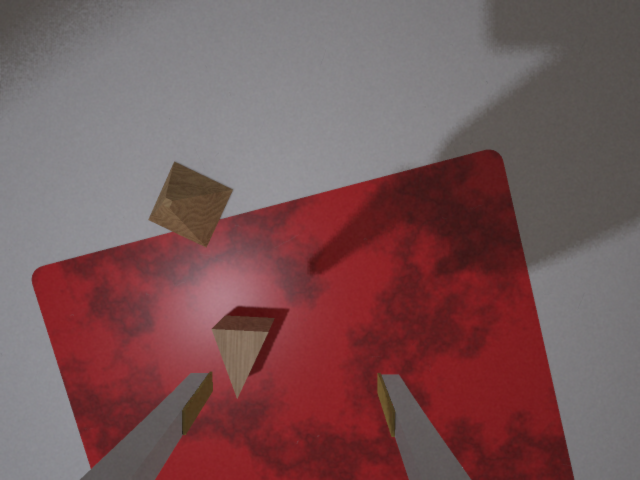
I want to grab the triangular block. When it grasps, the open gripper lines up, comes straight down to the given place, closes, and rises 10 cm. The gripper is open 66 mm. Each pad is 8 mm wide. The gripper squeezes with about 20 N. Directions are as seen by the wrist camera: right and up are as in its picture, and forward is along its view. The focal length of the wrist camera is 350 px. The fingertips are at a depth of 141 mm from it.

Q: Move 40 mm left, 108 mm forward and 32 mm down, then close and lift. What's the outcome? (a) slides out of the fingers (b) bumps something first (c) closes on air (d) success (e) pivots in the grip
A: d
